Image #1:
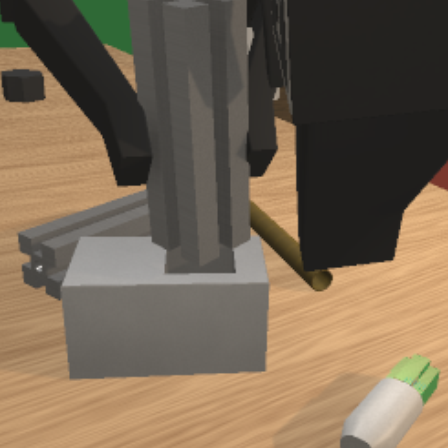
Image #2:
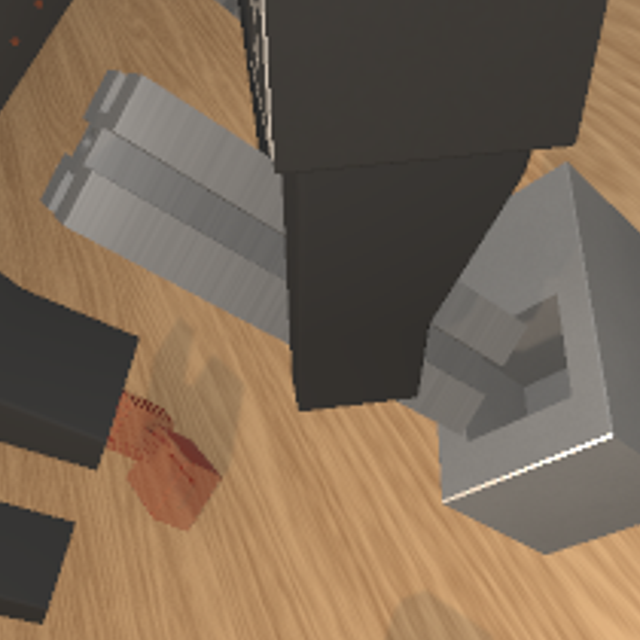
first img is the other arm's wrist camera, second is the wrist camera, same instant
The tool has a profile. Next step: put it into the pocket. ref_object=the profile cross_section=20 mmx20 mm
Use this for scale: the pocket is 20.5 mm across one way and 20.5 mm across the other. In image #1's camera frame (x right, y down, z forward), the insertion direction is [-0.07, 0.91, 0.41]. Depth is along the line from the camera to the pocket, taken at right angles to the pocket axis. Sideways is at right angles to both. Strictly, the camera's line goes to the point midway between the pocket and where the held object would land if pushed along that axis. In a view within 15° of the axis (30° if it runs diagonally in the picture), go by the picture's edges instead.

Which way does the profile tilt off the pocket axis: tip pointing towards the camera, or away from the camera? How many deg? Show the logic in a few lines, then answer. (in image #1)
If it were straight, the profile would be seen about 65° from end-on
It's seen about 60° from end-on
Its back end leans 65 - 60 = 5° towards the camera, so its tip points away from the camera
Answer: Away, 5°
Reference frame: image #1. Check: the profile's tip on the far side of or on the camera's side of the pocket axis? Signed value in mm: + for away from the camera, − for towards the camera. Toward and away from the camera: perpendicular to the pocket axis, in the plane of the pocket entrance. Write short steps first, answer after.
Image #1: tip at (201, 241), pocket at (200, 257)
Image #2: tip at (461, 362), pocket at (511, 368)
Let g be the gap along the axis, d the offset away from image #1's camera, and s the offset to the right in image #1
s ≈ 0.4 mm
In image #1 it looks 4.9 mm out along the axis: 0.9 g + 0.45 d = 4.9
In image #2 it looks 7.4 mm out along the axis: 0.71 g - 0.44 d - 0.55 s = 7.4
Solving: g = 7.8 mm, d = -4.7 mm
Answer: -4.7
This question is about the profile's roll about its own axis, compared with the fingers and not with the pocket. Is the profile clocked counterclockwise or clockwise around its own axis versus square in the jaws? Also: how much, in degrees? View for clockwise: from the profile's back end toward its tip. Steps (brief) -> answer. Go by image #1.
Across its tip, its midline runs from (175, 254) to (226, 228)
Square in the fingers, that would run from (167, 246) to (234, 235)
So it's rolled about 29° counterclockwise
Answer: Counterclockwise, 29°
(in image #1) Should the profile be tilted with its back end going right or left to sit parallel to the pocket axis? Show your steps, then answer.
Tip at (201, 241)
50 mm back along its center line: (191, 72)
If it were straight, that would be at (201, 68)
The difference has a component of 9.2 px left
At about 3.95 px/mm, that's 9.2 / 3.95 = 2.3 mm
Its back end leans asin(2.3 / 50) = 3° that way, so its tip points right
Answer: Right
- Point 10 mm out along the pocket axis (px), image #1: (200, 227)
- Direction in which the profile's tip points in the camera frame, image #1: [-0.04, 0.86, 0.50]
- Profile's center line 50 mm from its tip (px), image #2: (209, 214)
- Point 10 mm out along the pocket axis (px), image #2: (475, 343)
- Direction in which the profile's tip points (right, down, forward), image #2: [0.77, 0.37, 0.53]
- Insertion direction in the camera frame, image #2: [0.70, 0.37, 0.61]
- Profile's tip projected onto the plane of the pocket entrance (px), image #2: (489, 381)
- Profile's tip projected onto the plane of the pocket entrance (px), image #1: (201, 264)
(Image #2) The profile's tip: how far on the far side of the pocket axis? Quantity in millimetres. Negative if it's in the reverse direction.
2.7
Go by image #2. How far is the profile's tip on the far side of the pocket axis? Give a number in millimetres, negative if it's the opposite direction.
2.7
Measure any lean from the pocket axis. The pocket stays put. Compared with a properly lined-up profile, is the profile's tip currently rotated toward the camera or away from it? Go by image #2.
The tip is rotated 6° toward the camera.
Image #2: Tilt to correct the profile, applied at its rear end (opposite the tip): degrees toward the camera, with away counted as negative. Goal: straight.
6°
